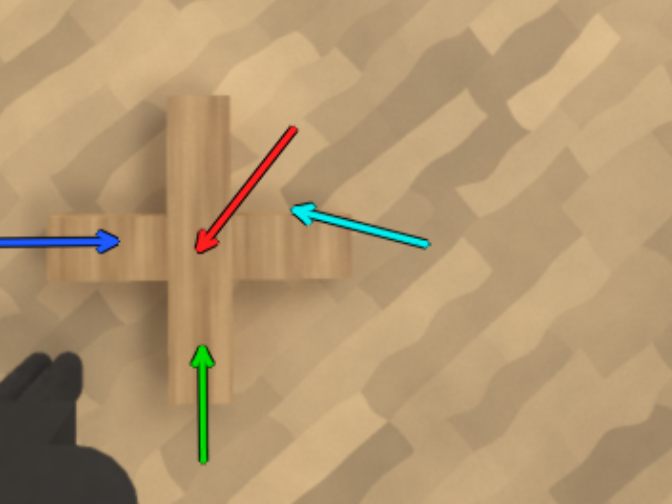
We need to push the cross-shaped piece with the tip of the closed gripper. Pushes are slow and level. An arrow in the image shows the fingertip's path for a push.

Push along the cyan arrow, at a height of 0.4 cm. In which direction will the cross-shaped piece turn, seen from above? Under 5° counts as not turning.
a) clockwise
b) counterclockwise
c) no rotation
b
